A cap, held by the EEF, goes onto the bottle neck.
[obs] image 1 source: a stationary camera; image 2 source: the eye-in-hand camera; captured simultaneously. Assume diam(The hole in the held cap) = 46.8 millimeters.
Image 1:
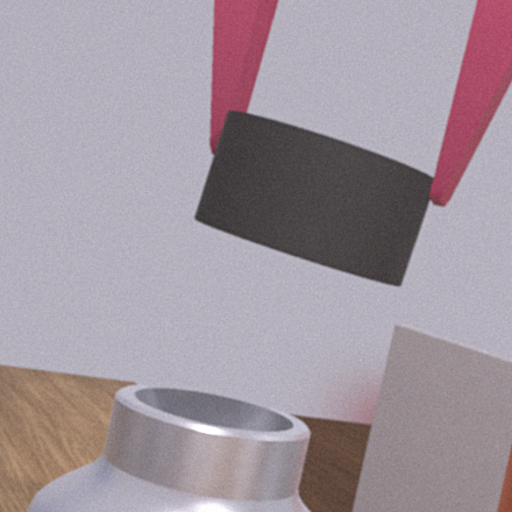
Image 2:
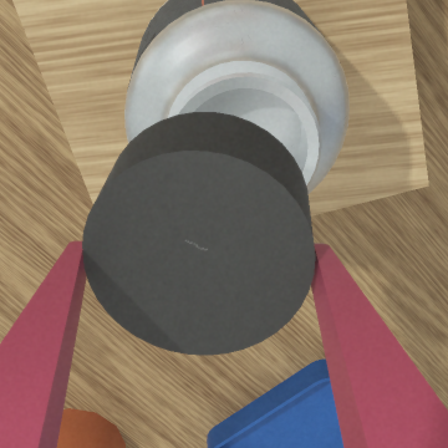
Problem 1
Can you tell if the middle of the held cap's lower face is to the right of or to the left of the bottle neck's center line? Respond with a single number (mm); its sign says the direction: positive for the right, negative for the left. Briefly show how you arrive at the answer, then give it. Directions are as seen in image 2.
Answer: Leading end at (205, 211), bottle neck at (242, 152)
Gap along the axis ≈ 39.7 mm
Pushed straight on, it lands at (202, 152)
Its miss has a component of 39.7 px to the left
Scale that way ≈ 3.44 px/mm
Offset = 39.7 / 3.44 = 11.5 mm
Answer: -11.5
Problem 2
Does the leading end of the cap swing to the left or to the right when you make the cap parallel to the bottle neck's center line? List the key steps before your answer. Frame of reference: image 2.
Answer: Leading end at (205, 211)
20 mm back along its center line: (198, 250)
If it were straight, that would be at (207, 250)
The difference has a component of 9.3 px to the left
At about 4.6 px/mm, that's 9.3 / 4.6 = 2.0 mm
Its rear end leans asin(2.0 / 20) = 6° that way, so its leading end points to the right
Answer: left
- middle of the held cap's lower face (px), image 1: (298, 252)
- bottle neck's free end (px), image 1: (214, 408)
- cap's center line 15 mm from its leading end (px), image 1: (318, 189)
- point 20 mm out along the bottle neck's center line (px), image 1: (232, 325)
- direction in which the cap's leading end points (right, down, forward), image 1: [-0.31, 0.95, 0.09]
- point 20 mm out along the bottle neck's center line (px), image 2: (247, 179)
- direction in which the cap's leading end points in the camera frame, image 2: [0.12, -0.51, 0.85]
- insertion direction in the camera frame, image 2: [0.02, -0.51, 0.86]
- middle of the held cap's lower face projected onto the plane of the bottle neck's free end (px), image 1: (261, 421)
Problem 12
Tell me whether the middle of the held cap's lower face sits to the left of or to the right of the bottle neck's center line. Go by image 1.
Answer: right
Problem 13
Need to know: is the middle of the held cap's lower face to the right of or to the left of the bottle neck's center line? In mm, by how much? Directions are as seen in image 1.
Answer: 11.1 mm right
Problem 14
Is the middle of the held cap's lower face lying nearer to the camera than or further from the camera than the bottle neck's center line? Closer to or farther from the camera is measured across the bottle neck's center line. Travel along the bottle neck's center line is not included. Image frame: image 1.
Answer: nearer
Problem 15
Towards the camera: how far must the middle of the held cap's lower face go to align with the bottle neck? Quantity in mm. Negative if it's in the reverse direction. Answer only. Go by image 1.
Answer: -3.6
